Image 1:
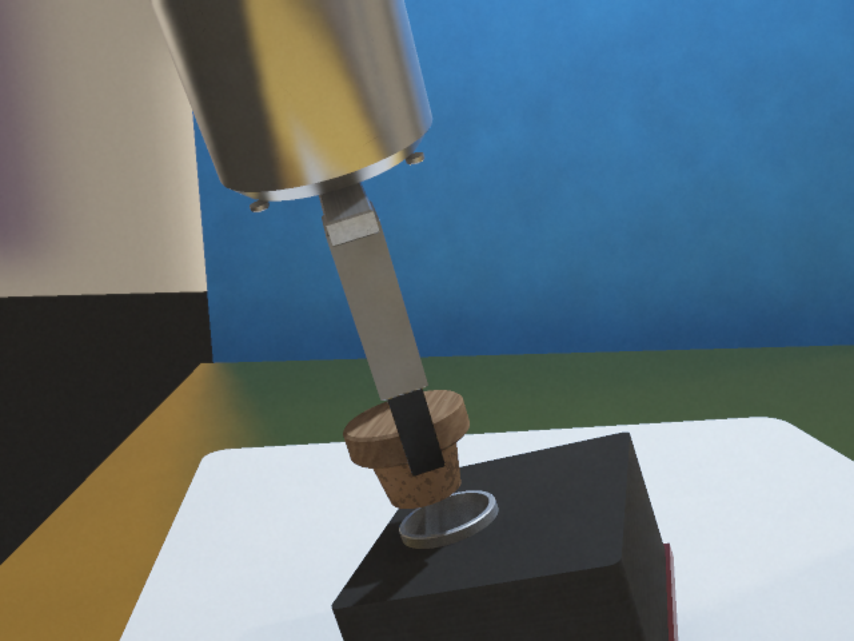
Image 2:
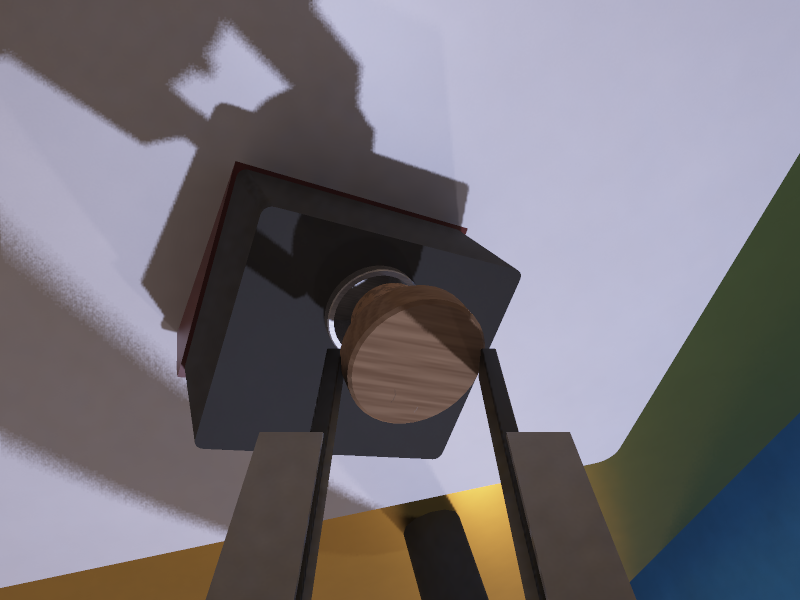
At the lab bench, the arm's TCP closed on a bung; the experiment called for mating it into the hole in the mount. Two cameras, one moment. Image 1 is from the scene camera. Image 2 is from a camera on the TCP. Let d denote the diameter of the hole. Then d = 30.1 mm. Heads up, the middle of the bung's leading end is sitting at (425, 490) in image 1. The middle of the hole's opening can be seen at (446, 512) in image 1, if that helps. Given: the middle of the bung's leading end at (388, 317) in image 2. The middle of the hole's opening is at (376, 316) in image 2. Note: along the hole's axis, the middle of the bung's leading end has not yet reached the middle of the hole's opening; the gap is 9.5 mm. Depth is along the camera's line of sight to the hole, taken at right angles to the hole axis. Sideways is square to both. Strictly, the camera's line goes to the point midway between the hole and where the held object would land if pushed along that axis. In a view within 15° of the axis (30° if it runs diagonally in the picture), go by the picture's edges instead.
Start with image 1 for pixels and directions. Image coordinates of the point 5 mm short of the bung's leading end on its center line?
(421, 477)
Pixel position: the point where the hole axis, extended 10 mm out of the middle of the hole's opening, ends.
(437, 485)
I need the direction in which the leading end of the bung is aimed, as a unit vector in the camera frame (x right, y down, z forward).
[0.28, 0.95, 0.17]
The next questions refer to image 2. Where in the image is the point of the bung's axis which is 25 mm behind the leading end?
(415, 359)
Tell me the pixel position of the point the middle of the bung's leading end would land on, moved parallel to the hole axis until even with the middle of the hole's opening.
(377, 305)
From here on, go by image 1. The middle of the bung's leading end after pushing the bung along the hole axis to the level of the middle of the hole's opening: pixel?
(434, 516)
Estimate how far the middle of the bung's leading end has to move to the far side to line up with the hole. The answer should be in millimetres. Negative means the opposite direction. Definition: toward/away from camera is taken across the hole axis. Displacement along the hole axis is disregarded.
-0.5
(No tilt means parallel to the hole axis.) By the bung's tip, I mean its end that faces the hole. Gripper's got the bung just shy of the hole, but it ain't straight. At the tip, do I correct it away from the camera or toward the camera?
Toward
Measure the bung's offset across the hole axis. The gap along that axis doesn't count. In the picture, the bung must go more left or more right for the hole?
More right
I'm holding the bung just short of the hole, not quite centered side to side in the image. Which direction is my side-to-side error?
Leftward.
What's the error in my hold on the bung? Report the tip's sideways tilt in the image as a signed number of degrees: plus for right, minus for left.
-2°
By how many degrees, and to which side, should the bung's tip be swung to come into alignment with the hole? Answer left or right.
2 degrees, right
